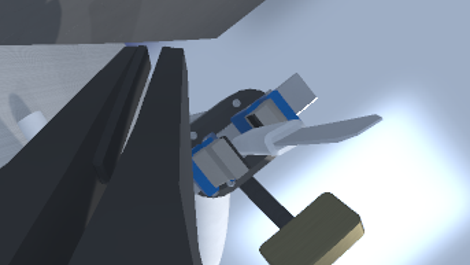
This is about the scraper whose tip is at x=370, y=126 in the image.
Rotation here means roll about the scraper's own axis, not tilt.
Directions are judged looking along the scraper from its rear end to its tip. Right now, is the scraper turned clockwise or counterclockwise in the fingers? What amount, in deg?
counterclockwise, 11°

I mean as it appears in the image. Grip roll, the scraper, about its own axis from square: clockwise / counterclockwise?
clockwise

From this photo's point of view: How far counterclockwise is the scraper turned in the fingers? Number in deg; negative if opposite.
-11
